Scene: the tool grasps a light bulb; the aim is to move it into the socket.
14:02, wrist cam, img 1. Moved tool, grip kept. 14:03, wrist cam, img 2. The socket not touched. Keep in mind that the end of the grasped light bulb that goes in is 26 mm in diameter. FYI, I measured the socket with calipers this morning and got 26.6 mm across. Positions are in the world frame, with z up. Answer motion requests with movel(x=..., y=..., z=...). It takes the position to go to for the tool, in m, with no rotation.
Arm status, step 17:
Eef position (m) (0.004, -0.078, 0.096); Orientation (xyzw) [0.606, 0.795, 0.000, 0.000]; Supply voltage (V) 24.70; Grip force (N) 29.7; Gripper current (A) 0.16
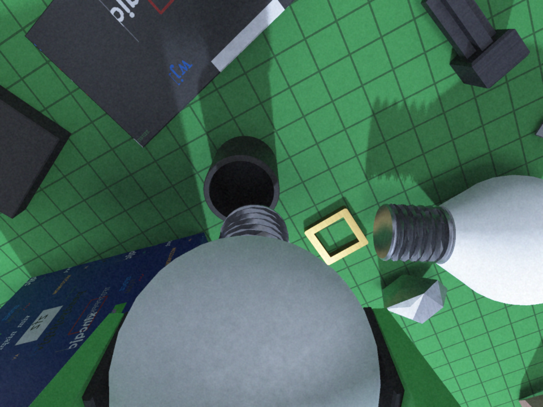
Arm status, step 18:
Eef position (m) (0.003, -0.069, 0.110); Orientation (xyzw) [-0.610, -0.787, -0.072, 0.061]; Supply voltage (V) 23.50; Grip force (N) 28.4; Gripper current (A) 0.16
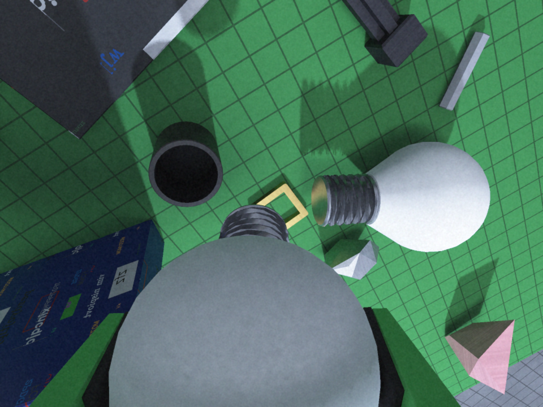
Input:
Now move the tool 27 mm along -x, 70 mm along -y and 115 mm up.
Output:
movel(x=-0.024, y=-0.139, z=0.225)

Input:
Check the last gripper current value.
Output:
0.16 A

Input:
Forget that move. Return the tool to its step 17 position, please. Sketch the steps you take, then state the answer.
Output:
Now at (0.003, -0.069, 0.110)
Move by (0.001, -0.009, -0.014)
x: 0.003 + 0.001 = 0.004
y: -0.069 - 0.009 = -0.078
z: 0.110 - 0.014 = 0.096
Final answer: movel(x=0.004, y=-0.078, z=0.096)
